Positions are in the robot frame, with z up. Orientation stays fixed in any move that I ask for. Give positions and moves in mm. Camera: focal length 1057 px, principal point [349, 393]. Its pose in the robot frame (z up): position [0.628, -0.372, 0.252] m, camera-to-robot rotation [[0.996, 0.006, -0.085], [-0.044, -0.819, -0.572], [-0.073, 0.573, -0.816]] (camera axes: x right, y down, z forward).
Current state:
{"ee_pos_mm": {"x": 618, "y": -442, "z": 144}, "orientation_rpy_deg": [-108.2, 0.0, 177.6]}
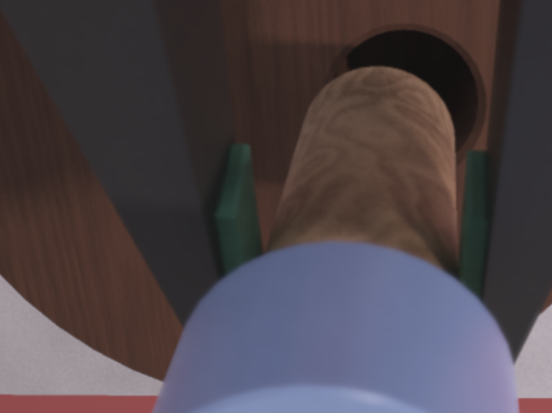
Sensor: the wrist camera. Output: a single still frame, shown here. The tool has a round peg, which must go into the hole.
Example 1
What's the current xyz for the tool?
{"x": 618, "y": -442, "z": 144}
